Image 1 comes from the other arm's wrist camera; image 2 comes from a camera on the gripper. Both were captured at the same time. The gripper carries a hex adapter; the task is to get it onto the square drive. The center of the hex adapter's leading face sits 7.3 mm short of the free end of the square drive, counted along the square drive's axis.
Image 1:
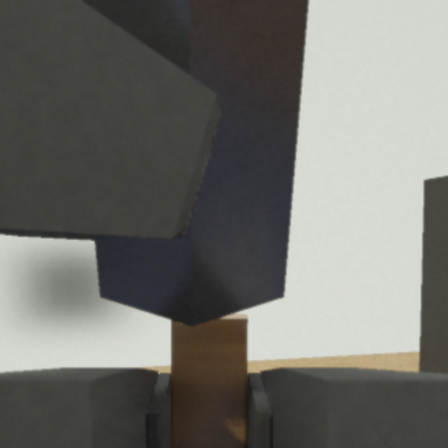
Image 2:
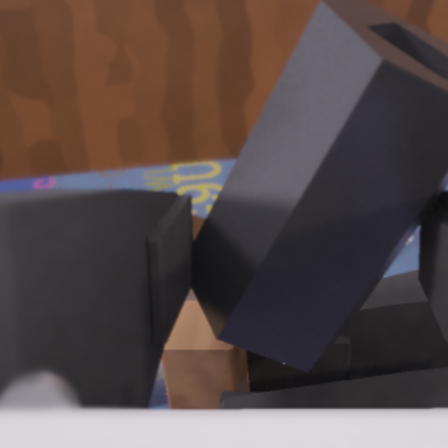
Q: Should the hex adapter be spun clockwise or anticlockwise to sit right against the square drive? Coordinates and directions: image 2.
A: anticlockwise
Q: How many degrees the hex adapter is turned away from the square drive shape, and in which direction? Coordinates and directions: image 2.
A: 26° clockwise
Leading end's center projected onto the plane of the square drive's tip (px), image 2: (267, 333)
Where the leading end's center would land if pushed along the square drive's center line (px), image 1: (192, 320)
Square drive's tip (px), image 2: (201, 324)
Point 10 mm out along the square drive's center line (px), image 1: (211, 257)
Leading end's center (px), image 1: (192, 273)
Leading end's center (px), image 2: (265, 300)
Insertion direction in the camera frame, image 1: [0.00, 1.00, 0.08]
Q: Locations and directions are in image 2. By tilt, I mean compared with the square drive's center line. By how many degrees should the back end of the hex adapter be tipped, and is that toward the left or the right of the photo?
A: 29°, toward the left.
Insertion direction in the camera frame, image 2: [0.03, 0.87, 0.48]
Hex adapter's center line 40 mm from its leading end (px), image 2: (386, 102)
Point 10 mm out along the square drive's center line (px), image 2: (195, 278)
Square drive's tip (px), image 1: (210, 316)
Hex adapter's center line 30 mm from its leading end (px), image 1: (191, 65)
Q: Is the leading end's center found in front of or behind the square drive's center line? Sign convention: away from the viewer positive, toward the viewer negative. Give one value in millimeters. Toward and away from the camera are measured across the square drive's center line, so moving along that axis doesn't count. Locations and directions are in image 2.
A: -5
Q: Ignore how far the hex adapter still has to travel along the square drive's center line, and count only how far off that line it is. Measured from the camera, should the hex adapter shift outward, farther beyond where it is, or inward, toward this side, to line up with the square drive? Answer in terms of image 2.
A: Outward
